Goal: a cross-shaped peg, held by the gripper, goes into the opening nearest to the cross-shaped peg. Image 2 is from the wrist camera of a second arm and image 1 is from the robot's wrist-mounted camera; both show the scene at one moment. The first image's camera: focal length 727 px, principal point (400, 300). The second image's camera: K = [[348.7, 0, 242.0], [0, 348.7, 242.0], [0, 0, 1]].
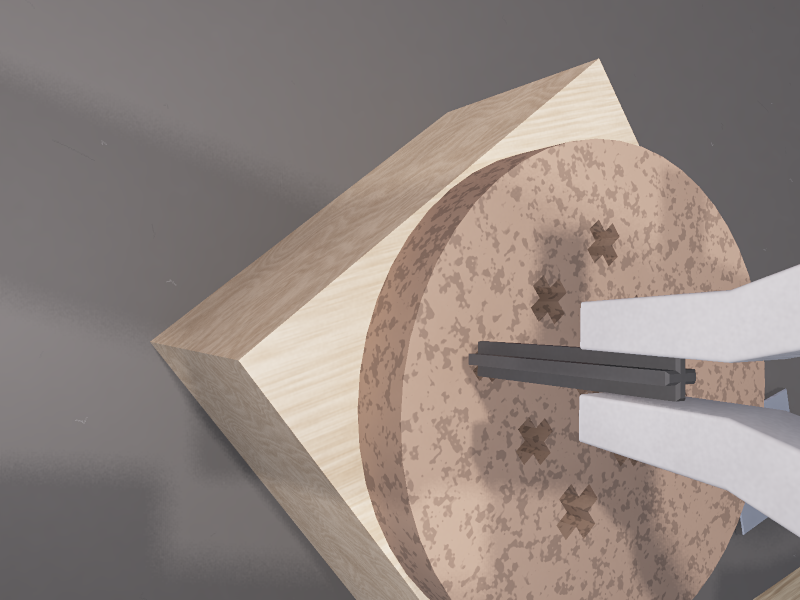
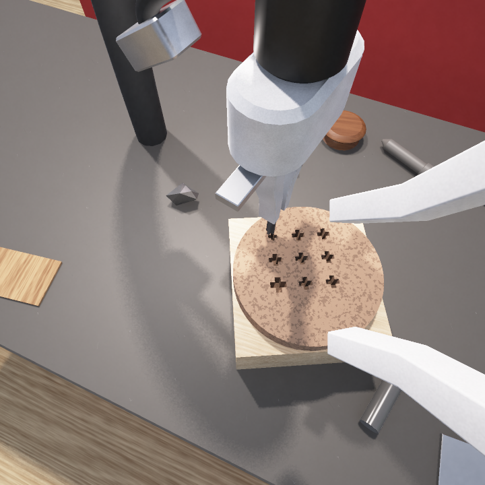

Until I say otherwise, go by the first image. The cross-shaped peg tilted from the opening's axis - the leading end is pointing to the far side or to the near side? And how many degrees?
far side, 1°
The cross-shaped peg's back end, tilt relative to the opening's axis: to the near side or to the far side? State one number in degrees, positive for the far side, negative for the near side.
-1
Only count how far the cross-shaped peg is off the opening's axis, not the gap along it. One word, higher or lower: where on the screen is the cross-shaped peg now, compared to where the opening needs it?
higher
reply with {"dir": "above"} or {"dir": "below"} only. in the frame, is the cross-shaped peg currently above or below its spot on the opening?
{"dir": "above"}
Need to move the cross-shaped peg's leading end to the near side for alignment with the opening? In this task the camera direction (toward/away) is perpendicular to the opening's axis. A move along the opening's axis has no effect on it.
no
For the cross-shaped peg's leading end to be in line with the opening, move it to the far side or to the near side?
far side
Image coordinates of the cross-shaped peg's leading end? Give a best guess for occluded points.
(480, 358)
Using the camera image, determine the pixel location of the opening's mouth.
(487, 363)
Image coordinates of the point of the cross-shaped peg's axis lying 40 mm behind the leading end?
(634, 373)
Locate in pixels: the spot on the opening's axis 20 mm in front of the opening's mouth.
(554, 372)
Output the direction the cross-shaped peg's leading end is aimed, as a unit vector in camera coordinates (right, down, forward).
[-0.53, 0.01, 0.85]
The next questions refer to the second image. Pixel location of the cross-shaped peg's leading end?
(270, 231)
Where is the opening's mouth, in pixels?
(272, 236)
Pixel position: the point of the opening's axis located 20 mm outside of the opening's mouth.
(274, 225)
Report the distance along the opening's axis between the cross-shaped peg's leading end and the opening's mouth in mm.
2 mm
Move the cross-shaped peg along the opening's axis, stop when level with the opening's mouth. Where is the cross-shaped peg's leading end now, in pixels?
(269, 233)
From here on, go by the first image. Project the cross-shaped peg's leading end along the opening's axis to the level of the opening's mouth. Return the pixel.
(473, 357)
